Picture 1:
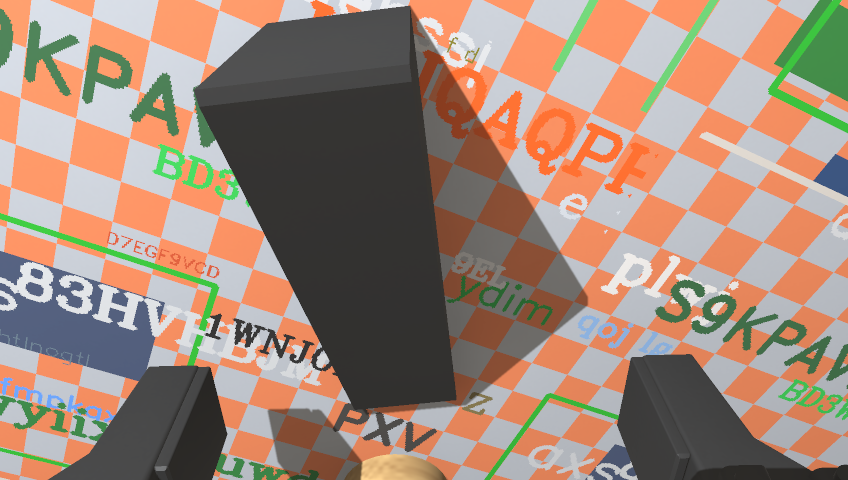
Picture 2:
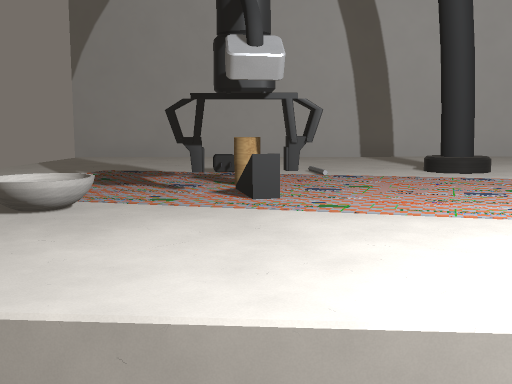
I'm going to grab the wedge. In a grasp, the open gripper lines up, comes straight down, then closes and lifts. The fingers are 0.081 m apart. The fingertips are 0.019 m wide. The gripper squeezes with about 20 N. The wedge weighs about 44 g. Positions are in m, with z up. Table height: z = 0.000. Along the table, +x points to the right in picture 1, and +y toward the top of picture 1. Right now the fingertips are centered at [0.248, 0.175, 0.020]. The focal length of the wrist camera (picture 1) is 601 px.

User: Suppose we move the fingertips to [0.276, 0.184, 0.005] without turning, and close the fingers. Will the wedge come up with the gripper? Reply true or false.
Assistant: false

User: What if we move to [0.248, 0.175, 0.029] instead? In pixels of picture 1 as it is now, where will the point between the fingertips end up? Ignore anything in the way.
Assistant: [422, 432]

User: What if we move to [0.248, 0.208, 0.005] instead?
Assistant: [420, 216]
